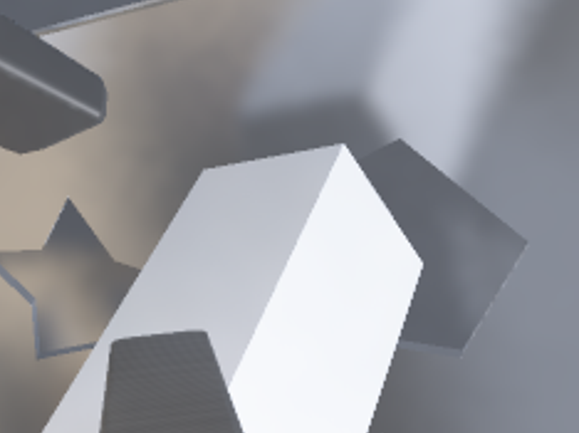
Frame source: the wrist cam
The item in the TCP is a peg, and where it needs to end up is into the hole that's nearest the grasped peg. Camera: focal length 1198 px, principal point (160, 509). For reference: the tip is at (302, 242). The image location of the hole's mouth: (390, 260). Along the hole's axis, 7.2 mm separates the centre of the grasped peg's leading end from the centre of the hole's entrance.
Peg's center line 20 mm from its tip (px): (265, 321)
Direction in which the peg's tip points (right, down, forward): [0.33, -0.68, 0.66]
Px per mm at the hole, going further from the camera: 5.4
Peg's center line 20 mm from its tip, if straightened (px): (263, 328)
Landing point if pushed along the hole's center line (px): (314, 215)
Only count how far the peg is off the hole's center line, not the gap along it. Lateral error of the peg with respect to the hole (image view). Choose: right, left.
Left
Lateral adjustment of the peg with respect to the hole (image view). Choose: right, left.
Right
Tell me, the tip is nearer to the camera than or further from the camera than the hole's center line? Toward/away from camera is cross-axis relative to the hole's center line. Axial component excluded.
Nearer
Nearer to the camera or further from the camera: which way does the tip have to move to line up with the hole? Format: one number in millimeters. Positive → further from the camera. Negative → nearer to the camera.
2.7
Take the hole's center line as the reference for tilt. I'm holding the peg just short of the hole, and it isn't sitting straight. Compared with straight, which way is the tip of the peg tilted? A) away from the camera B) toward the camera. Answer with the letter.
A
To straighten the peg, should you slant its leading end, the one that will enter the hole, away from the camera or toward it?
toward
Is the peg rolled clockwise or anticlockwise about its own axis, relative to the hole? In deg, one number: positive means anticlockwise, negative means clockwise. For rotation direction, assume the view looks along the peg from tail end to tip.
-18.4
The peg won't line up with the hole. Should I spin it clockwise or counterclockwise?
Spin it 18.4° counterclockwise.
